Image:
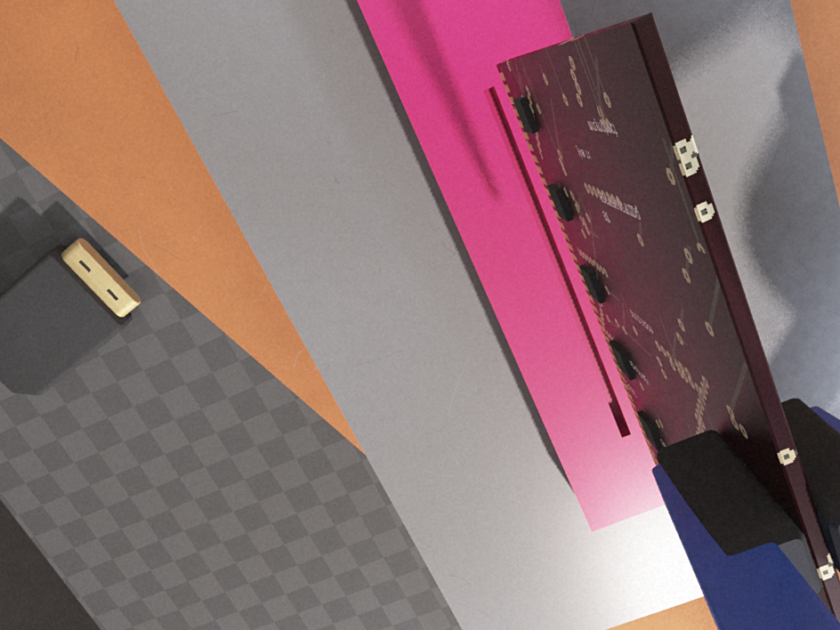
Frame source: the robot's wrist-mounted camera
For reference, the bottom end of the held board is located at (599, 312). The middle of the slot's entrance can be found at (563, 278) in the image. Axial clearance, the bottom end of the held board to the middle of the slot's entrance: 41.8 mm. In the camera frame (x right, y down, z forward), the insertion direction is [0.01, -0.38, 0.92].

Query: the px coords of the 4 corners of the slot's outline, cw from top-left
(486, 97), (496, 92), (629, 429), (620, 433)
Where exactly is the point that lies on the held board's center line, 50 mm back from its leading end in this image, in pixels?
(718, 431)
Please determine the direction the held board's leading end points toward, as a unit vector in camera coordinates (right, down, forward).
[0.00, -0.31, 0.95]
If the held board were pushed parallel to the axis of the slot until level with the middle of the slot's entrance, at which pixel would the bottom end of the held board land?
(551, 249)
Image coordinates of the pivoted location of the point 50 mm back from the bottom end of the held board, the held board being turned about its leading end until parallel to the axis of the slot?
(712, 460)
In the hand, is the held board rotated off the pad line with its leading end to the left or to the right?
Left
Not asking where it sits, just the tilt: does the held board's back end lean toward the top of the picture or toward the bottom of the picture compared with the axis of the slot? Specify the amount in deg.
Up, 4°
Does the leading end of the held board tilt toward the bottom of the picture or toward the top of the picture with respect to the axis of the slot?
Down
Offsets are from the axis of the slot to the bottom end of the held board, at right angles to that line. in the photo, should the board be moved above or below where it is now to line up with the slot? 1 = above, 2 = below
2
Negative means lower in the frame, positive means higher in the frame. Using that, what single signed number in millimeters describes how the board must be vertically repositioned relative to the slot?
-6.8 mm
